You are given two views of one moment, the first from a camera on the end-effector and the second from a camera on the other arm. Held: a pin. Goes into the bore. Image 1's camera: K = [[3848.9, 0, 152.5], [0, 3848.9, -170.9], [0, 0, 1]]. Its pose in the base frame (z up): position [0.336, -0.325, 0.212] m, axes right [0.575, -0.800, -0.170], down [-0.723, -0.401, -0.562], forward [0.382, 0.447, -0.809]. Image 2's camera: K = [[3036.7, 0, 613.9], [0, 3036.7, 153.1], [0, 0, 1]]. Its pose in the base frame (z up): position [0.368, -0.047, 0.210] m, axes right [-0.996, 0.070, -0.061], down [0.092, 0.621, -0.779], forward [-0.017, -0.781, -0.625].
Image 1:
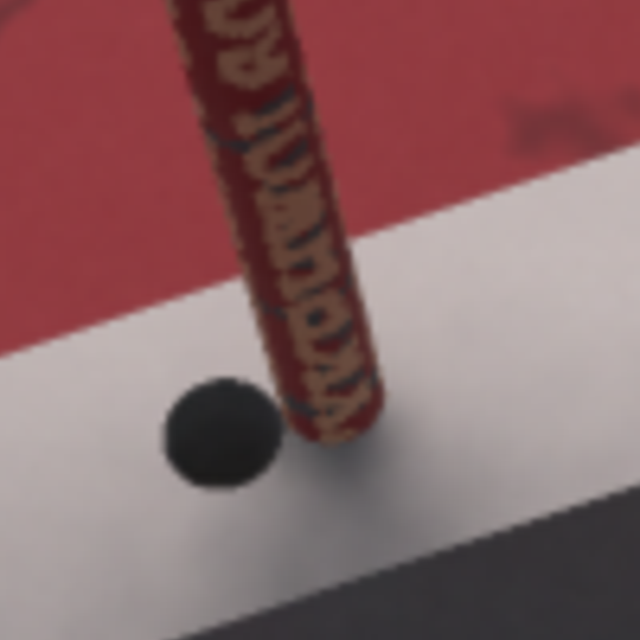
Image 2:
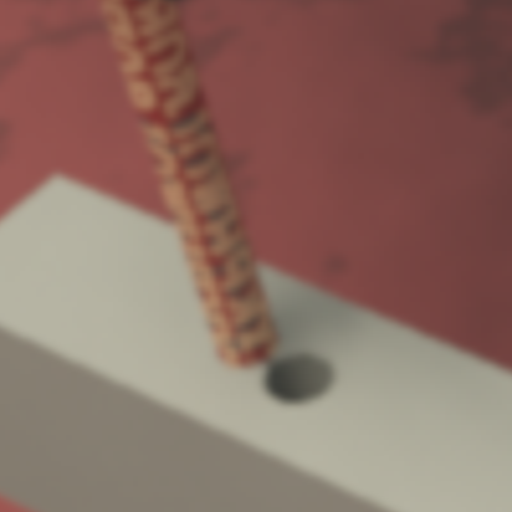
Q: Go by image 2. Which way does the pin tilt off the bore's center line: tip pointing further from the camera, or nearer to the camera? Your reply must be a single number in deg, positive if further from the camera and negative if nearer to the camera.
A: 3
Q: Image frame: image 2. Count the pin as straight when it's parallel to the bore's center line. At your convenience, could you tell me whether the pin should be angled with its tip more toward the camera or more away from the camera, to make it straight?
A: Toward
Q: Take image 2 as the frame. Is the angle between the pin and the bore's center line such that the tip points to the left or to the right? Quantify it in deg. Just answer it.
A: right, 5°
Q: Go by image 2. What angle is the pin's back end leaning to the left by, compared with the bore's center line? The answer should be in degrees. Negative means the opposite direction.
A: 5
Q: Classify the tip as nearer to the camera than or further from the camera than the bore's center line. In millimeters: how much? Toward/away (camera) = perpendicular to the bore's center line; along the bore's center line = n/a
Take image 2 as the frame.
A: further, 4.8 mm
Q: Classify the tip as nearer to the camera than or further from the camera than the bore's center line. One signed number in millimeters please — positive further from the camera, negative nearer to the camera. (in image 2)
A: 4.8
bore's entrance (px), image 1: (222,433)
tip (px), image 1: (333,401)
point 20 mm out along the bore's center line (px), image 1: (159,257)
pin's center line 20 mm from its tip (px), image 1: (276,186)
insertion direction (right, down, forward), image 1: [0.17, 0.56, 0.81]
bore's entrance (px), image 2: (298,378)
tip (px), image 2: (249,348)
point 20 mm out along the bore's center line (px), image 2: (269,207)
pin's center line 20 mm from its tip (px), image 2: (198,190)
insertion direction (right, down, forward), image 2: [0.06, 0.78, 0.62]
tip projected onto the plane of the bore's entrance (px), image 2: (249,351)
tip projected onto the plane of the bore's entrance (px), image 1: (334,405)
